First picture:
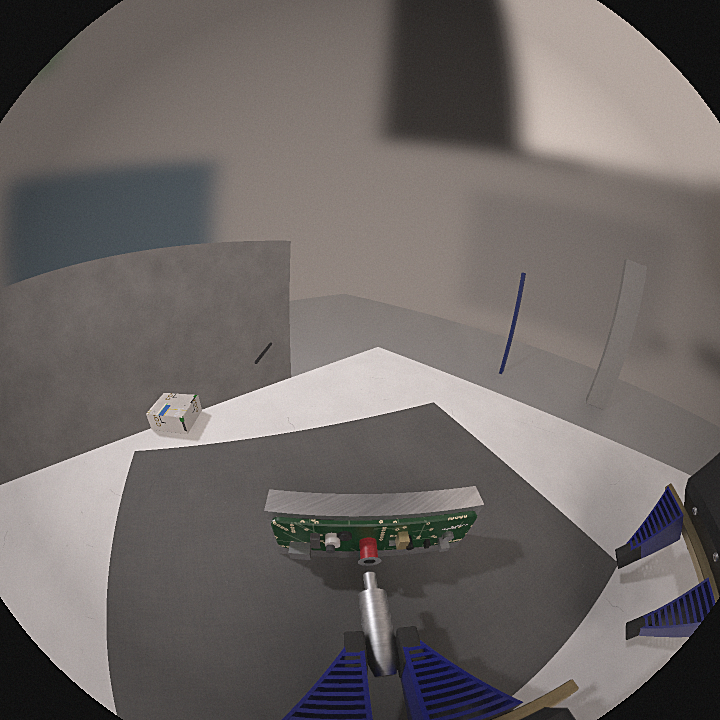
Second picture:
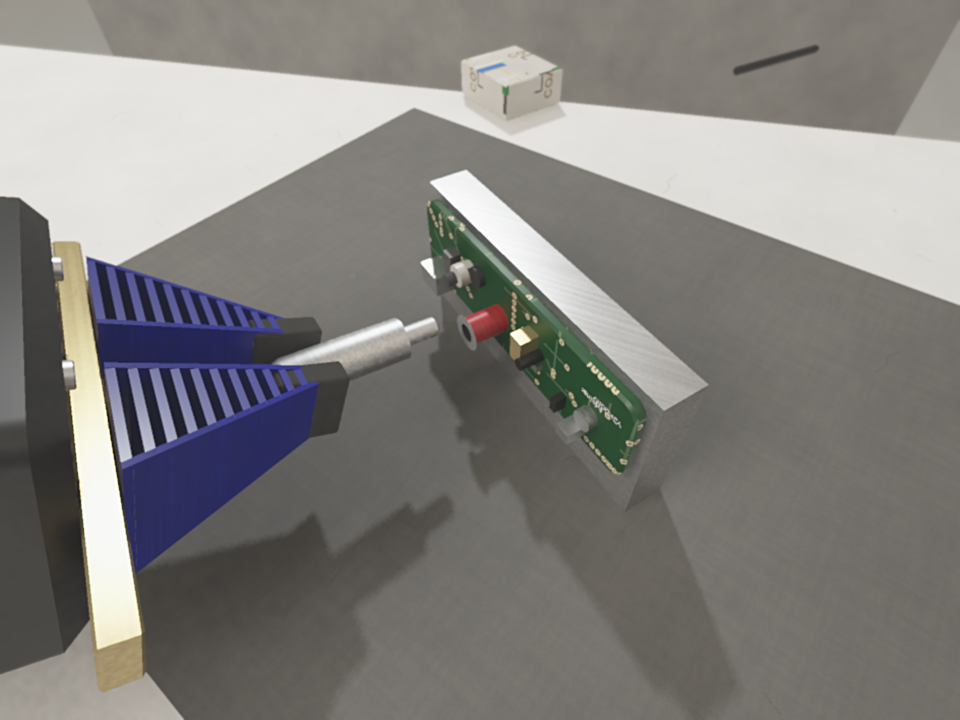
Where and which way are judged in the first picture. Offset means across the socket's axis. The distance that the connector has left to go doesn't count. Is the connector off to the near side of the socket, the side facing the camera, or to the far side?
near
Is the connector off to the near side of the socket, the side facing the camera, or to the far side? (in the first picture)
near
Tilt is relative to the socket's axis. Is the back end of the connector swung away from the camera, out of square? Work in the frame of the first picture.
No
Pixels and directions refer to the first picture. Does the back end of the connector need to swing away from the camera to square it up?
Yes
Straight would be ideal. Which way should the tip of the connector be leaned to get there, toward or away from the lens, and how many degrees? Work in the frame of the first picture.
Toward the lens, 6°
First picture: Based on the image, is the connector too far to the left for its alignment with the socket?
Yes
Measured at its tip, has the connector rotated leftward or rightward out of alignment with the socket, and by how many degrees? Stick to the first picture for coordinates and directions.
Leftward, 3°
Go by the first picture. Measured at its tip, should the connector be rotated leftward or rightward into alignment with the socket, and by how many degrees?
Rightward, 3°
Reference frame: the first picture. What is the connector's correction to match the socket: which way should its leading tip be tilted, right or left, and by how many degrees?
Right, 3 degrees
